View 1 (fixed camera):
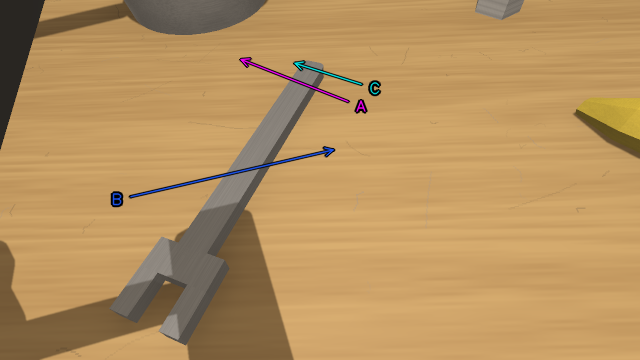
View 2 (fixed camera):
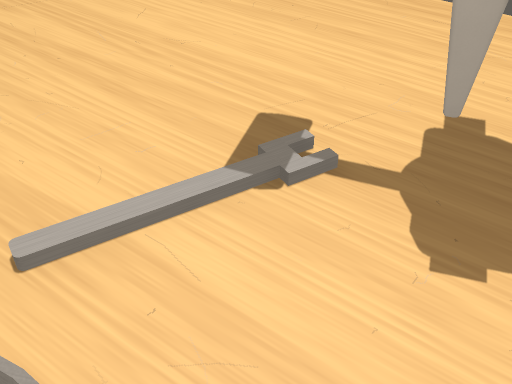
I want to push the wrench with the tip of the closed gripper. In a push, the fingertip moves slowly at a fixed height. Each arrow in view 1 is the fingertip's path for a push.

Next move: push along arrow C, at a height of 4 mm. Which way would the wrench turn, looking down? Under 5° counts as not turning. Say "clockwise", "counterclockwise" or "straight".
counterclockwise
